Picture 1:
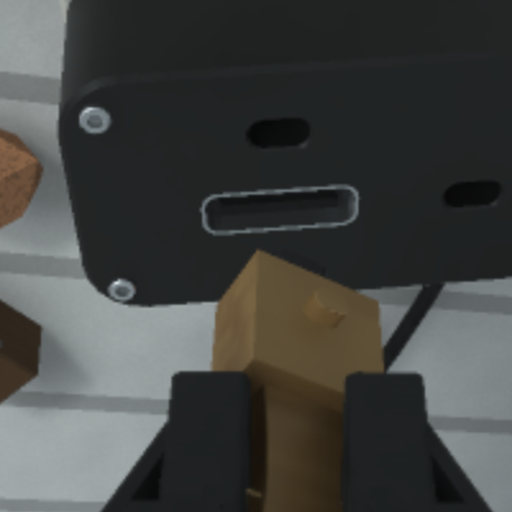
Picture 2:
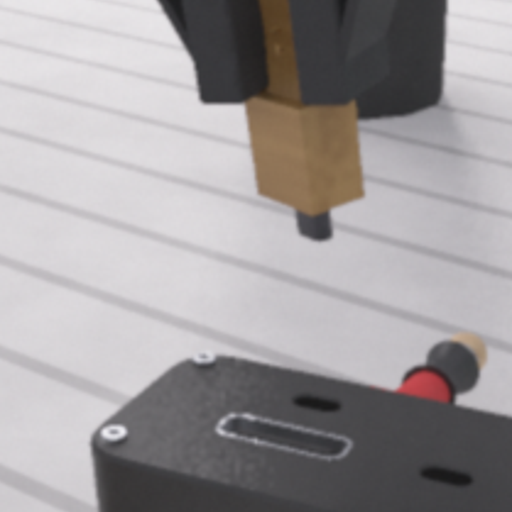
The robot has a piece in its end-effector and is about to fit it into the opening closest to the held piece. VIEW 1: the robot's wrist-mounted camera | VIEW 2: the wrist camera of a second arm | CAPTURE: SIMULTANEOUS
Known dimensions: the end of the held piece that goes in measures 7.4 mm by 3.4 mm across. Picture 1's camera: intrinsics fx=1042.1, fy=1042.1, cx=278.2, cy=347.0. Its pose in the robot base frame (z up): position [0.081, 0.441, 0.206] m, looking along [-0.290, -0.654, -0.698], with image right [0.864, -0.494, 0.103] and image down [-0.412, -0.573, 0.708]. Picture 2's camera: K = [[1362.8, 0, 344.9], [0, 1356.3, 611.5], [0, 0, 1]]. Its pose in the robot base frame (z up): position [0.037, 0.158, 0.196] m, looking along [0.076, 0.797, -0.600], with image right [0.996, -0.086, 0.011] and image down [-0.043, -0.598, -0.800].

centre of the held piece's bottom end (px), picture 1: (297, 265)
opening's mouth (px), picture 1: (279, 135)
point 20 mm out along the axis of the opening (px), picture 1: (296, 226)
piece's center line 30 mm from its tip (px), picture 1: (296, 476)
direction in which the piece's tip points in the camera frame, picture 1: [0.02, -0.74, 0.68]
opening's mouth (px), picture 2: (317, 402)
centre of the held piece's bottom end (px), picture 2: (315, 235)
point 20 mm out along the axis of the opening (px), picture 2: (316, 292)
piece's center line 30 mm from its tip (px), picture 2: (290, 36)
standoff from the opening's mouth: 2.9 cm
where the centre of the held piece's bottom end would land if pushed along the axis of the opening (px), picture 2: (315, 397)
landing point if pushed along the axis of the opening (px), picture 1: (272, 126)

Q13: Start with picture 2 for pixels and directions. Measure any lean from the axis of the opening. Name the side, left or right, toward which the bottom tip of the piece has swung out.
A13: right

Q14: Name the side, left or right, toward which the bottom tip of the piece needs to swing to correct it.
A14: left

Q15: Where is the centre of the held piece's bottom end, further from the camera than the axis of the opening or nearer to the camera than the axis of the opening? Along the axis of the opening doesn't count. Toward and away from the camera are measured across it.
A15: further

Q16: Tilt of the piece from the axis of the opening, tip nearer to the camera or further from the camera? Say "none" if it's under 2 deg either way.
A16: none

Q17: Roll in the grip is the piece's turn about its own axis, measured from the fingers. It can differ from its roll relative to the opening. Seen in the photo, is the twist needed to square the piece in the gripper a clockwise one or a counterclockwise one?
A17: It's a counterclockwise twist.

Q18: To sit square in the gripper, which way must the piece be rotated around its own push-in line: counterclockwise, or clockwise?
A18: It must be rotated counterclockwise, by 30 degrees.

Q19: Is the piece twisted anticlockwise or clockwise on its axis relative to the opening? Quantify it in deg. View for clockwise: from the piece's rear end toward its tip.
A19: clockwise, 30 deg

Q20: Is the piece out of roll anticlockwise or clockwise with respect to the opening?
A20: clockwise

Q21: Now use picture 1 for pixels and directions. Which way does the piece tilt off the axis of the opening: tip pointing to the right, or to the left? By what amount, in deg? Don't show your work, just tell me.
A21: right, 7 deg

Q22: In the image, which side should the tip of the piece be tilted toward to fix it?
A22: Left
